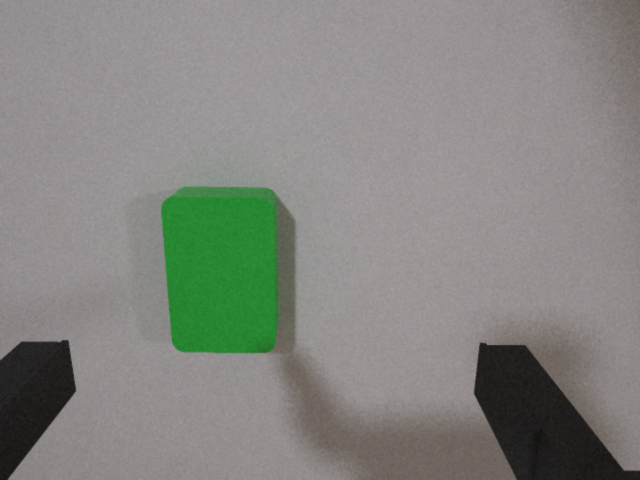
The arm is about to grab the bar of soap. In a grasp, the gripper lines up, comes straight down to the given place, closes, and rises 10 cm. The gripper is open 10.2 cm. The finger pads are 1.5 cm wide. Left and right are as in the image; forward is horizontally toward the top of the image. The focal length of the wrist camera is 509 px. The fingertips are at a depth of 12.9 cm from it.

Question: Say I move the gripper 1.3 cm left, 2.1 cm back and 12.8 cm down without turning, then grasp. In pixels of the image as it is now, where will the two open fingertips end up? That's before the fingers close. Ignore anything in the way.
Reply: (169, 265) and (371, 267)

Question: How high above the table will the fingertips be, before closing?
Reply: 0.5 cm

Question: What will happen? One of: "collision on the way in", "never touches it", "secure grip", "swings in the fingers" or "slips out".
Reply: secure grip

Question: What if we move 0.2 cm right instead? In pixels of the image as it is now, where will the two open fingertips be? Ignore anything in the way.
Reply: (81, 365) and (484, 368)

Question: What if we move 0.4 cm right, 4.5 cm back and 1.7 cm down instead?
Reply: (133, 463) and (459, 464)
